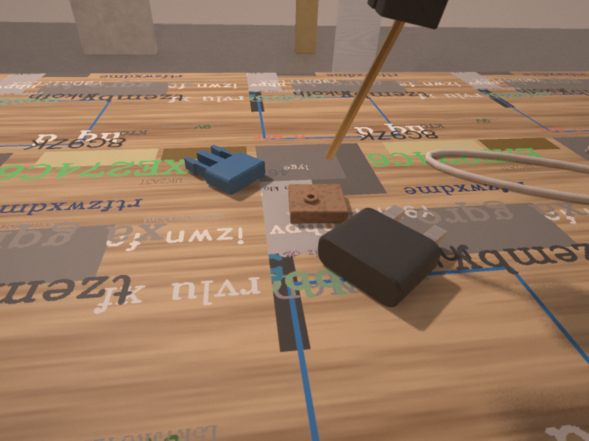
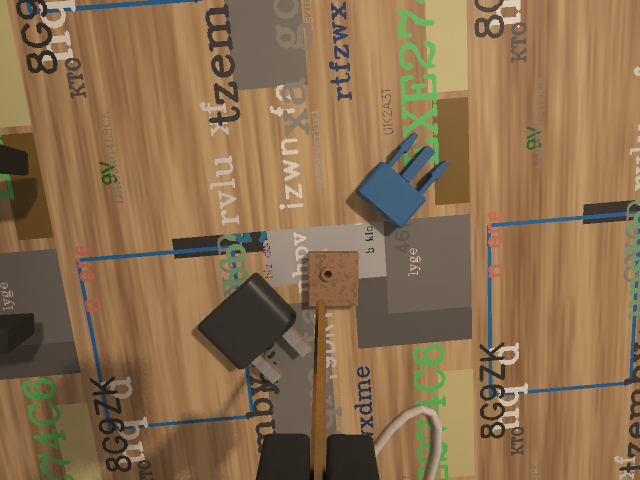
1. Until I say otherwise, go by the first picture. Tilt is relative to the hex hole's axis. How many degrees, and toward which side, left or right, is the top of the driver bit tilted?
20 degrees, right

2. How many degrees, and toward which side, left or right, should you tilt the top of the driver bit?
20 degrees, left

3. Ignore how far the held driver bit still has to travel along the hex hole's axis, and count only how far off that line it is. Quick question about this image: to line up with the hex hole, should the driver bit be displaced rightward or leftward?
It should be displaced leftward.

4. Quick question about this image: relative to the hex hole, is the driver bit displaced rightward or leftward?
It's displaced rightward.

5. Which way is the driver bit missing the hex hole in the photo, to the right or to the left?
It's missing it to the right.

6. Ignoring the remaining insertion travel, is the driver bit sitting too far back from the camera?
No.
